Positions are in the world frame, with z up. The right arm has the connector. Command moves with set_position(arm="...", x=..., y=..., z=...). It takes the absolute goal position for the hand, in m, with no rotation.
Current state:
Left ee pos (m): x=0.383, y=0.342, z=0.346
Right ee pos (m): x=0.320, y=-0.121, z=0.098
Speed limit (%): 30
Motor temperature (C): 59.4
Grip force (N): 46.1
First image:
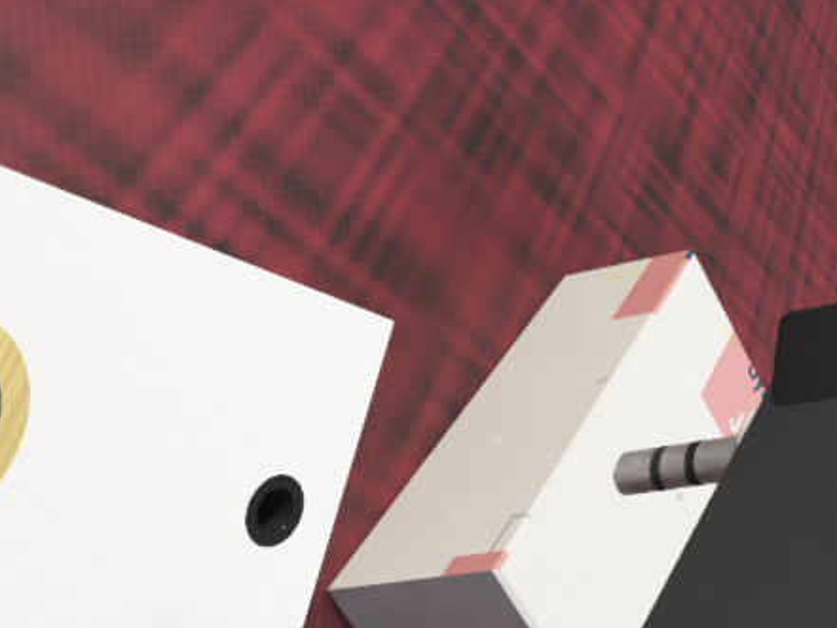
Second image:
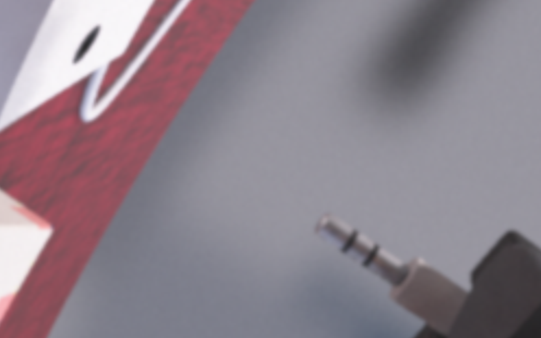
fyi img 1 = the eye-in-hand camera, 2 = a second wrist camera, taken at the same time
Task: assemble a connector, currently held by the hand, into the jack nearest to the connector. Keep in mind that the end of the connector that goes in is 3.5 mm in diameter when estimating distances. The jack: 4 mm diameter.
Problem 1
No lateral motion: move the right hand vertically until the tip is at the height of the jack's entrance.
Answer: set_position(arm="right", x=0.320, y=-0.121, z=0.058)
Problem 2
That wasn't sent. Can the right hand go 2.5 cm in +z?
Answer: set_position(arm="right", x=0.320, y=-0.121, z=0.123)
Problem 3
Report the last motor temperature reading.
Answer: 59.4 C
